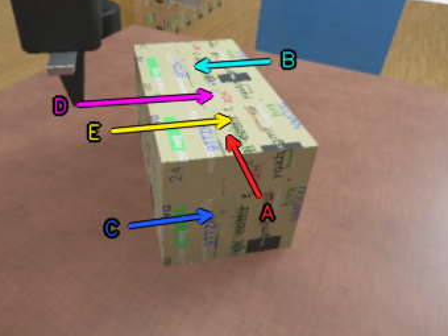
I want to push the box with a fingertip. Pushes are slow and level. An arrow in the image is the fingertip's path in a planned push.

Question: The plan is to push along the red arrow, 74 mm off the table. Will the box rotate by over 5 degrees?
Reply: No.
